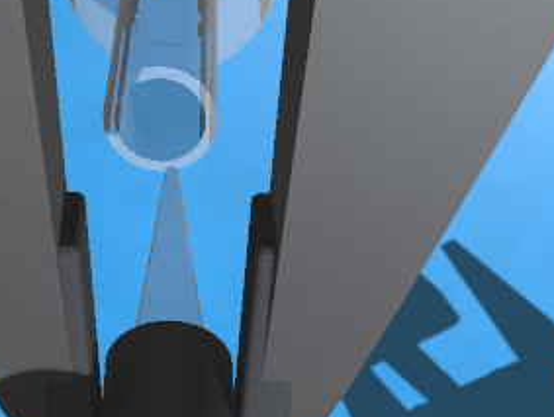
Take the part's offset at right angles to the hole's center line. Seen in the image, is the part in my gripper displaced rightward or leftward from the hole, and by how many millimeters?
Rightward, 2.7 mm
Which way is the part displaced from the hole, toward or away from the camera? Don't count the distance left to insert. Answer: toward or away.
away
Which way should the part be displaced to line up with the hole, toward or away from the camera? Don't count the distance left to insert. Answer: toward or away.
toward
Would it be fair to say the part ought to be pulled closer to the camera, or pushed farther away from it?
pulled
